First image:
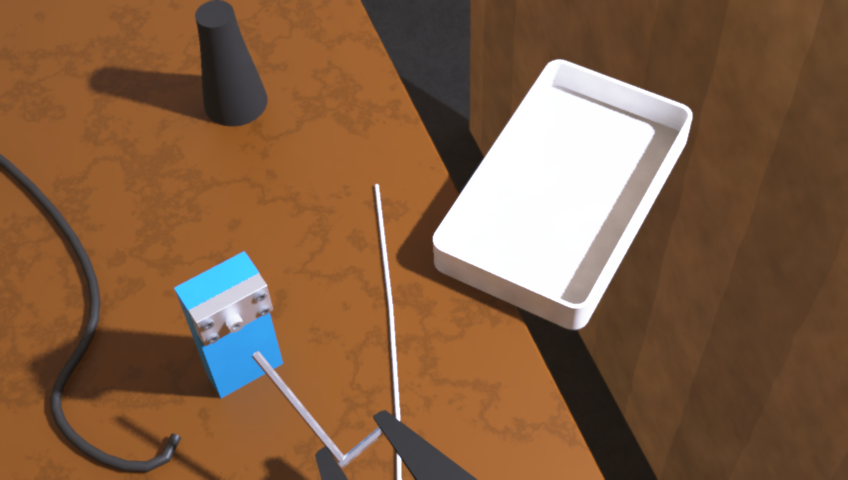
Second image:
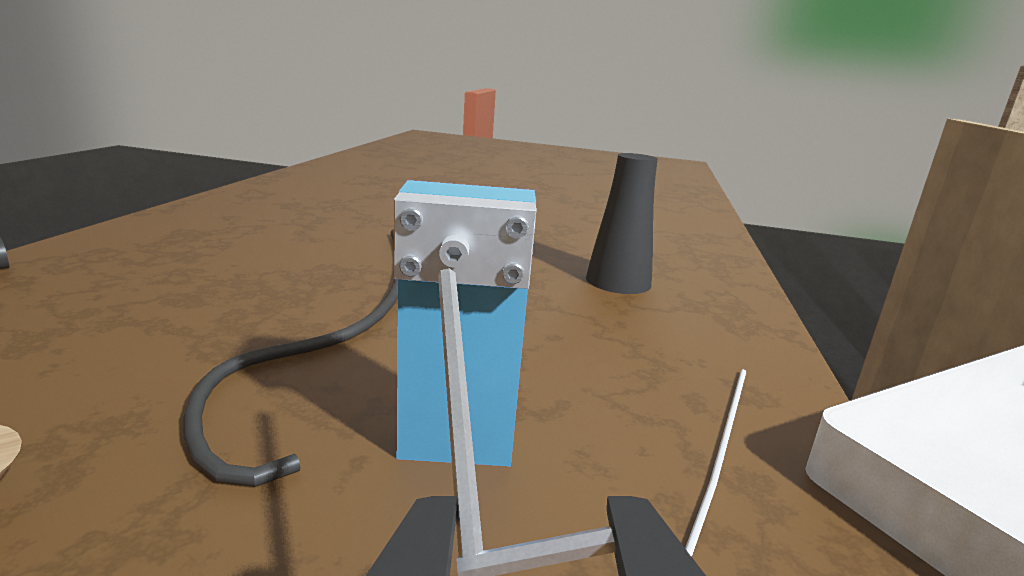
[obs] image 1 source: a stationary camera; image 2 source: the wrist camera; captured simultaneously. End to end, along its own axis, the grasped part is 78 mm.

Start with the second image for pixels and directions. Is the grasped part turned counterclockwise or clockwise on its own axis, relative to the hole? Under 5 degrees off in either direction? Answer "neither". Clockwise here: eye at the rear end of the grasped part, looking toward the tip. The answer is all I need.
counterclockwise
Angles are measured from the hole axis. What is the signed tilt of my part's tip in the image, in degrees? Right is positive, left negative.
-15°
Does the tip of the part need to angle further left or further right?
Further right
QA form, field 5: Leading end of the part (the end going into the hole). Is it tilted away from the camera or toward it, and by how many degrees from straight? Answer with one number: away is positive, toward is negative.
-22°
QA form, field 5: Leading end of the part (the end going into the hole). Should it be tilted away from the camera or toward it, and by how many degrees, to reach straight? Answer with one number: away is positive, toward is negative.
22°
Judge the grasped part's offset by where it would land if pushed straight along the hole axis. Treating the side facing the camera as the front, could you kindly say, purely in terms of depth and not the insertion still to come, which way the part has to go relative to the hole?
Toward the back
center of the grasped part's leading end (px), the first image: [254, 353]
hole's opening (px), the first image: [237, 326]
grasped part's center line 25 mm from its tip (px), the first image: [283, 389]
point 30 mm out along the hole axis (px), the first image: [262, 366]
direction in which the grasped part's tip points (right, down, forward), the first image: [-0.64, -0.77, 0.05]
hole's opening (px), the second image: [453, 254]
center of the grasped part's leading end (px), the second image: [446, 273]
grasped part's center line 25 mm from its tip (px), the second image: [453, 347]
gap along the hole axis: 21.2 mm
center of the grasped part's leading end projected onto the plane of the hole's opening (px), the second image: [453, 249]
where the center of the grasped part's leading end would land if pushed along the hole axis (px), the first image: [236, 325]
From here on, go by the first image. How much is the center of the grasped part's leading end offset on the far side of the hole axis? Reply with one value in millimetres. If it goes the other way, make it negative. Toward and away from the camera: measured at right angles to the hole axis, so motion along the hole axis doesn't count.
-1.5
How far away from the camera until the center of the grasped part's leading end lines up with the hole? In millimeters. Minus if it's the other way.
1.5
